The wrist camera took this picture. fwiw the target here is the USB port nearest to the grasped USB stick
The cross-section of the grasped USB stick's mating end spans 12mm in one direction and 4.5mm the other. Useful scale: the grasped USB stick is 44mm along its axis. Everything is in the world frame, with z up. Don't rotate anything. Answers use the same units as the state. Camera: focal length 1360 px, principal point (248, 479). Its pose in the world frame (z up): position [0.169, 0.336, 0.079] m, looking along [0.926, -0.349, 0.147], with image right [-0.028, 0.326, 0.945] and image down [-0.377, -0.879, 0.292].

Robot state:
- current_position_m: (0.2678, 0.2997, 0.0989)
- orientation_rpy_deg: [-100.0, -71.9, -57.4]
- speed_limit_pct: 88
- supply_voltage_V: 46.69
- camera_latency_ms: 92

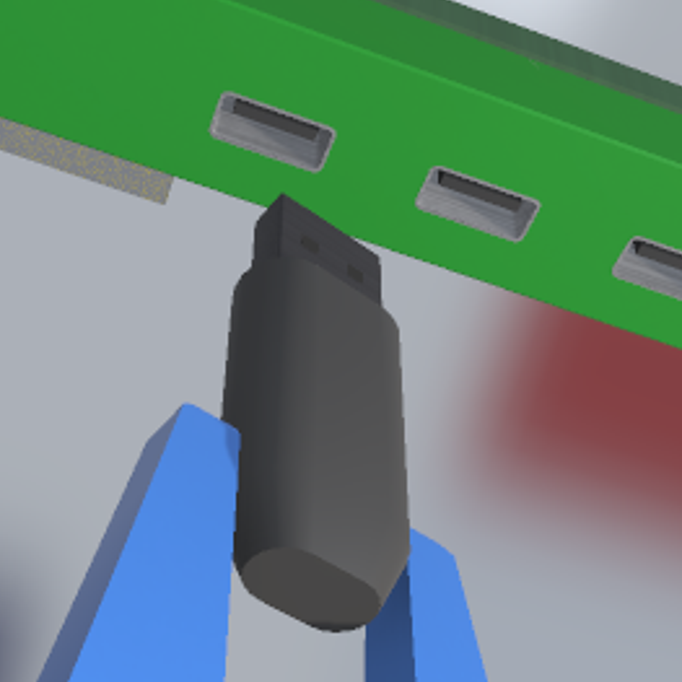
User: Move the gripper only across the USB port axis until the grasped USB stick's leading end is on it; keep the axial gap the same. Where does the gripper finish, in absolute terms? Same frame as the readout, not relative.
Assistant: (0.2691, 0.2963, 0.0935)

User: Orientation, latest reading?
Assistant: [-100.0, -71.9, -57.4]

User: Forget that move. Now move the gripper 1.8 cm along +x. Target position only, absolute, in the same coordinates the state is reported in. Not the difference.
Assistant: (0.2858, 0.2997, 0.0989)
